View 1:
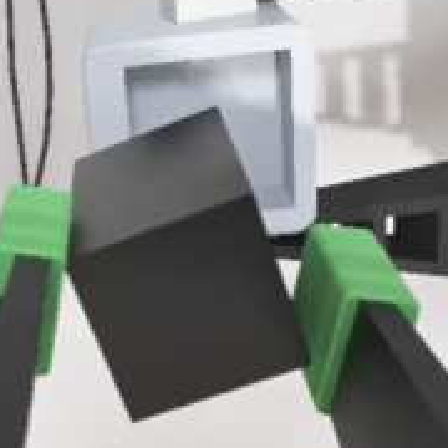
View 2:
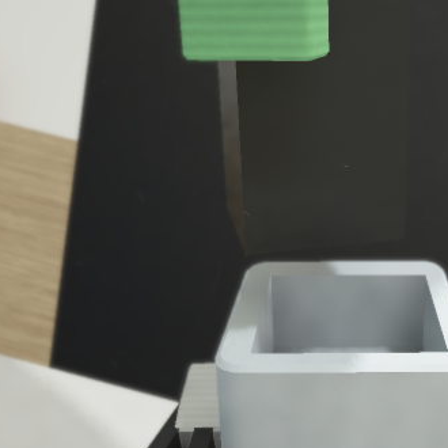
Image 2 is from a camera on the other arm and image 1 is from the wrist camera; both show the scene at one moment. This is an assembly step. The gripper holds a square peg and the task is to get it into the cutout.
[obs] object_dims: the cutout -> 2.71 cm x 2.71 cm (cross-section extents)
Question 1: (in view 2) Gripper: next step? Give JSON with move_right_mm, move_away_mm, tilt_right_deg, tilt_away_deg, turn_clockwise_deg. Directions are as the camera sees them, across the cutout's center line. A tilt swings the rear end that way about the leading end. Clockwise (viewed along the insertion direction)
{"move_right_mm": 6.0, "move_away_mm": -8.0, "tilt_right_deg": 0, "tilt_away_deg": 0, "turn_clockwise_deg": 16}
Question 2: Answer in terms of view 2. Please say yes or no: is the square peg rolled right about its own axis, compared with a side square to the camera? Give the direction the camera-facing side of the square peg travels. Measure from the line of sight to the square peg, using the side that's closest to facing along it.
yes
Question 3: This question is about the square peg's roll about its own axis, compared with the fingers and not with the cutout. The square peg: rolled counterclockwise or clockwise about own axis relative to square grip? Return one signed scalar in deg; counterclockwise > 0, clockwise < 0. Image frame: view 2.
+29
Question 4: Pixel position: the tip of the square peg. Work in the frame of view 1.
(170, 200)
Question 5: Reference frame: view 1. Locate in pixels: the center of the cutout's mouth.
(211, 139)
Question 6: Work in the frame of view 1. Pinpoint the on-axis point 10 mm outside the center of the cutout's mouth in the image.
(216, 154)
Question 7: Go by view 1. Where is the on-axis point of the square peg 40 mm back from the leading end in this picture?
(186, 297)
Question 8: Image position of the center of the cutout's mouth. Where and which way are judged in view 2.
(348, 309)
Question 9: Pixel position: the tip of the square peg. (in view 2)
(309, 221)
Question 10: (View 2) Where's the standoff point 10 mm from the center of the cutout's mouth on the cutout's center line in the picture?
(348, 249)
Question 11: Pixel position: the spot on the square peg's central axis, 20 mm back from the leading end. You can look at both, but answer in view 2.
(306, 97)
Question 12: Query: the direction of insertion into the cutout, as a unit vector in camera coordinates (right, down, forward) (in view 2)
[0.01, 0.95, 0.31]
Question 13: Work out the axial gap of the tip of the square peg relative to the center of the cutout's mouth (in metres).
0.012 m
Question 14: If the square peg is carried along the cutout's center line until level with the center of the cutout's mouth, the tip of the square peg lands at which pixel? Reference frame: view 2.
(310, 288)
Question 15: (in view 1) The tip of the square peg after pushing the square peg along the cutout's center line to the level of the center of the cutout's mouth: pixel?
(166, 179)
